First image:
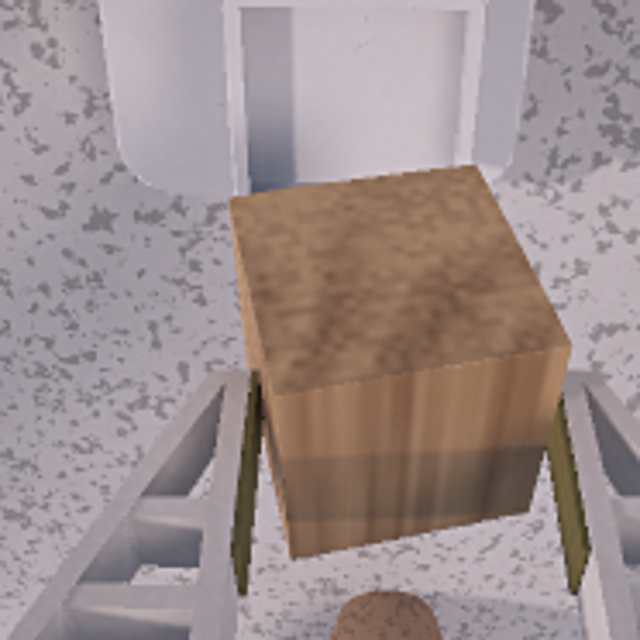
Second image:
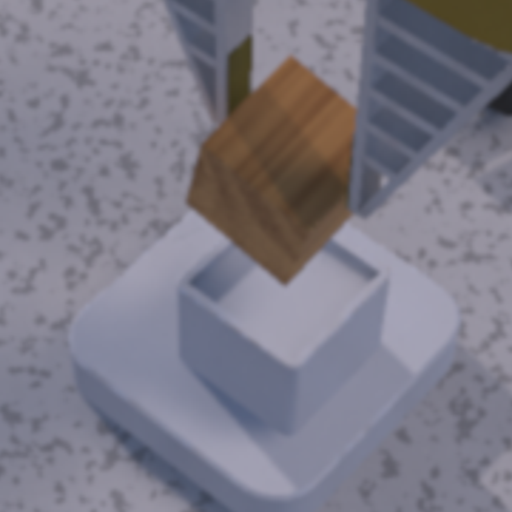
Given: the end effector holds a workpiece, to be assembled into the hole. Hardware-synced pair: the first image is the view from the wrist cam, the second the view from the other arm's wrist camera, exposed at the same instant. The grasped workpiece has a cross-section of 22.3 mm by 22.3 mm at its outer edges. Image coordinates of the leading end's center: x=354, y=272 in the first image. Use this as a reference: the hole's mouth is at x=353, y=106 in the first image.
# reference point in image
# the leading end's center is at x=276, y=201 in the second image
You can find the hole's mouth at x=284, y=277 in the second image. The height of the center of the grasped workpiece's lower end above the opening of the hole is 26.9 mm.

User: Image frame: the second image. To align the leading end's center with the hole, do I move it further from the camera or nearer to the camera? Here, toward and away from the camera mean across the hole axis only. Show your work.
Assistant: The second image: leading end at x=276, y=201, hole at x=284, y=277
The first image: leading end at x=354, y=272, hole at x=353, y=106
Let g be the gap along the axis, d the offset away from the second image's camera, and s the offset to the right in the second image
s ≈ -2.1 mm
In the second image it looks 12.8 mm out along the axis: 0.58 g + 0.82 d = 12.8
In the first image it looks 15.7 mm out along the axis: 0.45 g - 0.71 d - 0.54 s = 15.7
Solving: g = 26.9 mm, d = -3.4 mm
So: Further
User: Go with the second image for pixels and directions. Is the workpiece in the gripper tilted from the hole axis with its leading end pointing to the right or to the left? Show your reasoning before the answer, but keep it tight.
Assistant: Leading end at x=276, y=201
20 mm back along its center line: x=296, y=150
If it were straight, that would be at x=281, y=125
The difference has a component of 16.7 px to the right
At about 6.24 px/mm, that's 16.7 / 6.24 = 2.7 mm
Its rear end leans asin(2.7 / 20) = 8° that way, so its leading end points to the left
So: Left
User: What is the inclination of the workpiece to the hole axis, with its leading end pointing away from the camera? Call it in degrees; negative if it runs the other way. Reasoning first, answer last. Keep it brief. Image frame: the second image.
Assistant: If it were straight, the workpiece would be seen about 38° from end-on
It's seen about 26° from end-on
Its rear end leans 38 - 26 = 12° nearer to the camera, so its leading end points further from the camera
So: 12
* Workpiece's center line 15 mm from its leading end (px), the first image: x=394, y=388
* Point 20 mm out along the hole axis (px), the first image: x=351, y=198
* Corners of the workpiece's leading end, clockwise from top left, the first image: x=227, y=197, x=476, y=163, x=456, y=334, x=247, y=370
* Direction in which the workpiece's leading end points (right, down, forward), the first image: [-0.24, -0.78, 0.58]
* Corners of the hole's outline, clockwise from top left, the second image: x=187, y=282, x=275, y=200, x=380, y=272, x=293, y=359
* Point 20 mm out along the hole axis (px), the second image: x=288, y=211
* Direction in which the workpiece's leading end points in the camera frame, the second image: [-0.16, 0.35, 0.92]
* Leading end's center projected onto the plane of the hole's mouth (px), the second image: x=272, y=291
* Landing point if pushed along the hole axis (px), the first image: x=356, y=136
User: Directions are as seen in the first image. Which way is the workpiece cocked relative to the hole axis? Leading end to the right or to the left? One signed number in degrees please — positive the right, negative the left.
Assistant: -14
